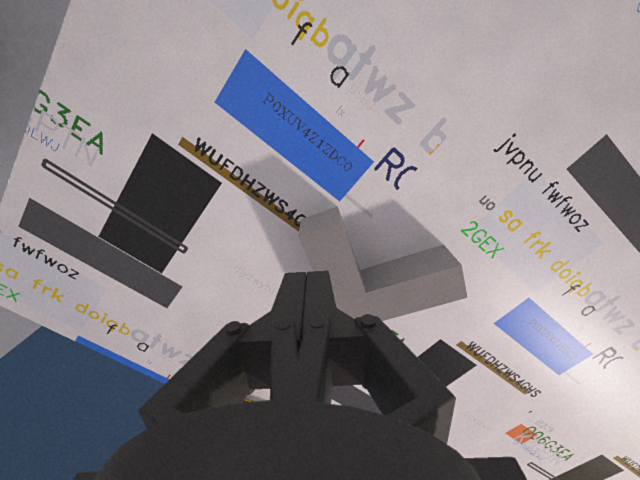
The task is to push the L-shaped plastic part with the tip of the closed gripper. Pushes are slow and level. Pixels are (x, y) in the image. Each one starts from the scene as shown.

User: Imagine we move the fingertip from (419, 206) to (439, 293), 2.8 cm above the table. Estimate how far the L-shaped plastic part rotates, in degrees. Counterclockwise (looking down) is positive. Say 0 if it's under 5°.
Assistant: -27

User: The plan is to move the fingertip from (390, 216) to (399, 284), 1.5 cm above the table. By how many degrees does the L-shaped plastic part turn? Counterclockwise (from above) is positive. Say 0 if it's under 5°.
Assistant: -20

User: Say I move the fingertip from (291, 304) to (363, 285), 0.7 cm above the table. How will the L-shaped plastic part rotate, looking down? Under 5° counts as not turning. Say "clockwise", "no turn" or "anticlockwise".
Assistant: anticlockwise

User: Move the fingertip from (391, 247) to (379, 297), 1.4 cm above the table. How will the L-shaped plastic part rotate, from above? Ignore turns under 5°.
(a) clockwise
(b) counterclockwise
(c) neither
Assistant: a

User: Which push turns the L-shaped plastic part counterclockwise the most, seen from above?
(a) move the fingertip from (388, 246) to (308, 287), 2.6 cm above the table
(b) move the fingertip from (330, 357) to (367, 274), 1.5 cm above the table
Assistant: (a)

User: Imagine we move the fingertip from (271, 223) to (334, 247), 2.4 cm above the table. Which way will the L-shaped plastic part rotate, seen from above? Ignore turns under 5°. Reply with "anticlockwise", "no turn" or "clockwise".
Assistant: clockwise

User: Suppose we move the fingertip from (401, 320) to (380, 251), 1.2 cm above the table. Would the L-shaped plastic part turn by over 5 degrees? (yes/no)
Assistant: yes
